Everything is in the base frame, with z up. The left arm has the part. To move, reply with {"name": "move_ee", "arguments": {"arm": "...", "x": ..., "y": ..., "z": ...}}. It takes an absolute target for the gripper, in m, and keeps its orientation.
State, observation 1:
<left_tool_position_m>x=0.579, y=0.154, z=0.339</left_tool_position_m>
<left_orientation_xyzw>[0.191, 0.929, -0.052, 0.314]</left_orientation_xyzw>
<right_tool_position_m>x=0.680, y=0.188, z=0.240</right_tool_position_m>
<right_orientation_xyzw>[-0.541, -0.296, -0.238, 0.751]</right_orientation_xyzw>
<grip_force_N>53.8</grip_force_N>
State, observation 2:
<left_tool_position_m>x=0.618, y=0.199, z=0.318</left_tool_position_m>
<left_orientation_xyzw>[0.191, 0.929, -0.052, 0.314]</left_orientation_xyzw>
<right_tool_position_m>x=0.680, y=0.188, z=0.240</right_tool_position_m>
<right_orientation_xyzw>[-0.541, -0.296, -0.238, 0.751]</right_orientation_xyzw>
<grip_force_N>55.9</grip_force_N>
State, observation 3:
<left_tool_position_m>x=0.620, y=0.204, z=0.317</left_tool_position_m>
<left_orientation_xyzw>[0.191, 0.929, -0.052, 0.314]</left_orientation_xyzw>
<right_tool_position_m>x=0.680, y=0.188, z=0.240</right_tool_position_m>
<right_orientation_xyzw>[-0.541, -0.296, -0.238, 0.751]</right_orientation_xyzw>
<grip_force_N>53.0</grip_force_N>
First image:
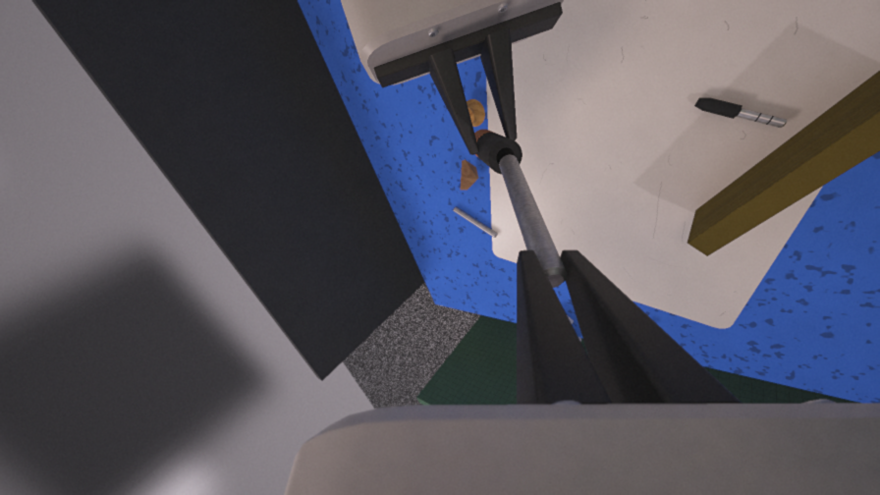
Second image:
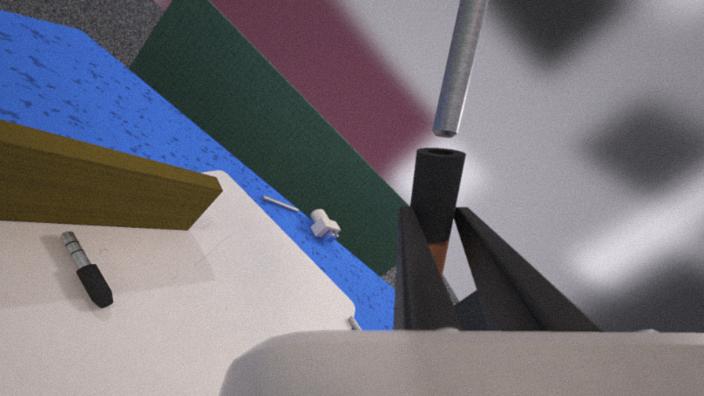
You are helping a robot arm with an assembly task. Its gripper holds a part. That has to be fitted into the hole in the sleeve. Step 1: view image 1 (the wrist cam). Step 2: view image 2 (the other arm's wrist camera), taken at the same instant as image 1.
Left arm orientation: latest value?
[0.191, 0.929, -0.052, 0.314]
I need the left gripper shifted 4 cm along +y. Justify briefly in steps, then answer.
Now at x=0.620, y=0.204, z=0.317
Move by x=0.000, y=0.040, z=0.000
x: 0.620 + 0.000 = 0.620
y: 0.204 + 0.040 = 0.244
z: 0.317 + 0.000 = 0.317
Final answer: {"name": "move_ee", "arguments": {"arm": "left", "x": 0.620, "y": 0.244, "z": 0.317}}
